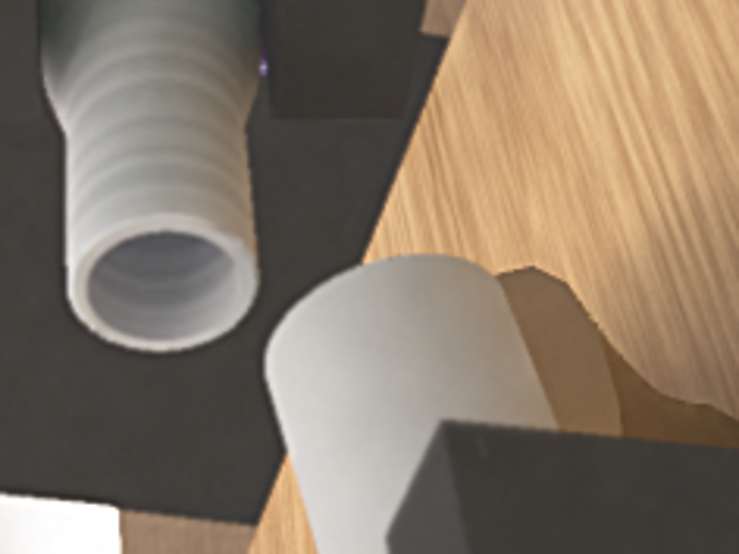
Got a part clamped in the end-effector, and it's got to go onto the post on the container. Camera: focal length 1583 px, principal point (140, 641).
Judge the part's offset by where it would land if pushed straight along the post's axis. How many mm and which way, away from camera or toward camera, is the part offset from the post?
4.2 mm away from the camera.

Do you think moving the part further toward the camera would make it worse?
No

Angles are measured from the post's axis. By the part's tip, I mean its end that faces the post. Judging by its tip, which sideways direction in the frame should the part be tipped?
Right
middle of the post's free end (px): (163, 288)
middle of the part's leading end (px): (384, 338)
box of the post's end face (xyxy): [68, 217, 257, 352]
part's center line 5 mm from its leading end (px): (407, 405)
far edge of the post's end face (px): (175, 351)
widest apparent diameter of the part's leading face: 251 px
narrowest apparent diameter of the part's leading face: 149 px
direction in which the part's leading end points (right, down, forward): [-0.19, -0.85, 0.49]
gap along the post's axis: 1.9 mm
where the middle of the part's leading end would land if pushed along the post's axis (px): (380, 313)
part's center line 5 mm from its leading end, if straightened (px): (394, 405)
